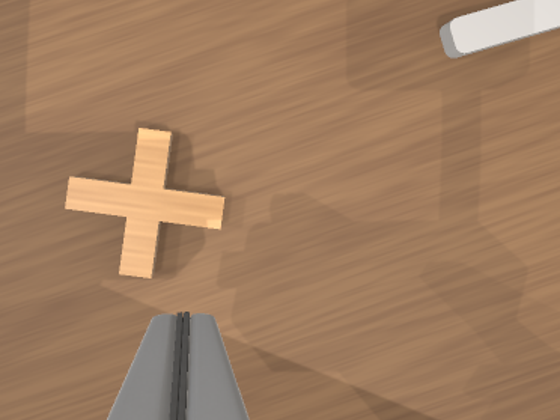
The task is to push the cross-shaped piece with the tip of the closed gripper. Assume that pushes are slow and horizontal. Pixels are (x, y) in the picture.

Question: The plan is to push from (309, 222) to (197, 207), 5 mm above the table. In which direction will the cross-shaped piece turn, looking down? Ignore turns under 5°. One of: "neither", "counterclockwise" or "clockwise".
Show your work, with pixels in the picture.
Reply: In the picture, it goes mostly left.
The center of mass is at (146, 202).
The push's line passes through the center of mass.
Pushing left, through the center of mass, slides it with almost no turn.
Answer: neither
